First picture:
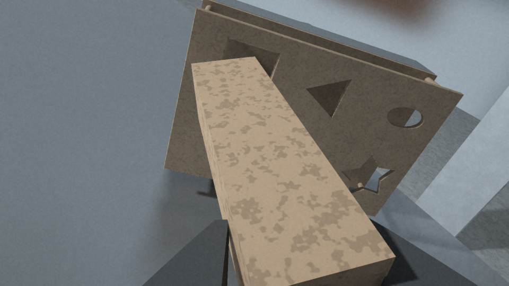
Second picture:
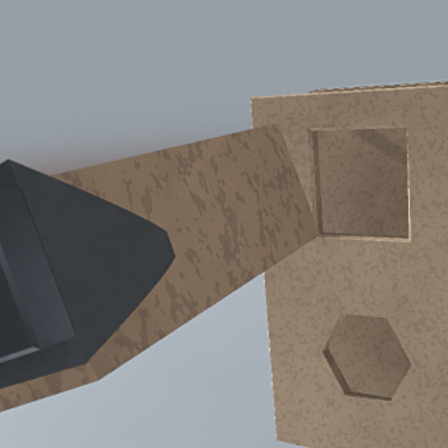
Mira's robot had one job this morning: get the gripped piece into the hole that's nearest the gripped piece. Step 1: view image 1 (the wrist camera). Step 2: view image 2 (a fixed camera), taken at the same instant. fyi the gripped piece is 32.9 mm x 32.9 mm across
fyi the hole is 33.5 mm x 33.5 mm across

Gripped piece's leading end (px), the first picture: [225, 88]
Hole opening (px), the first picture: [246, 71]
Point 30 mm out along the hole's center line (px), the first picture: [246, 89]
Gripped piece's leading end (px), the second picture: [249, 199]
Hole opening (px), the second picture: [358, 184]
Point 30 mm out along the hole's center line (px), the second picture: [306, 199]
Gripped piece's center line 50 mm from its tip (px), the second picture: [171, 232]
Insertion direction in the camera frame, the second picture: [0.58, -0.29, 0.76]
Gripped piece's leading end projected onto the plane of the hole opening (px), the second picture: [324, 179]
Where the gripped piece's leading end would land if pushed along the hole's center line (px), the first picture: [229, 63]

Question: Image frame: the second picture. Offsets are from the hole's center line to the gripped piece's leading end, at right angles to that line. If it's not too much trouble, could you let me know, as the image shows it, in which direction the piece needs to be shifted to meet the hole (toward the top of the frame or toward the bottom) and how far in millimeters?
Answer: Toward the bottom of the frame, 4.2 mm

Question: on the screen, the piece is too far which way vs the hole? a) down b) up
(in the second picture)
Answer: b

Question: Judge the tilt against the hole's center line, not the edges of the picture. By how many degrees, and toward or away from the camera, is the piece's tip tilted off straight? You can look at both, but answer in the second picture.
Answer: 15 degrees, away from the camera.

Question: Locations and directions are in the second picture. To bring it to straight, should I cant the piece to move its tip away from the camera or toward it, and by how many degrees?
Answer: Tip toward the camera, 15°

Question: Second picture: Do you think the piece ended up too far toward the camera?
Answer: No

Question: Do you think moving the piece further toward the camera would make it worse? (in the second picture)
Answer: No

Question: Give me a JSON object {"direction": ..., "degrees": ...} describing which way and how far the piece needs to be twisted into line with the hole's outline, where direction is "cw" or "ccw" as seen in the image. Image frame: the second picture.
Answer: {"direction": "cw", "degrees": 19}

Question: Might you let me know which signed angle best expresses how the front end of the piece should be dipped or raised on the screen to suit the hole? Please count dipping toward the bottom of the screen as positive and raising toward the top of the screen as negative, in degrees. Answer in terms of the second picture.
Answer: +3°
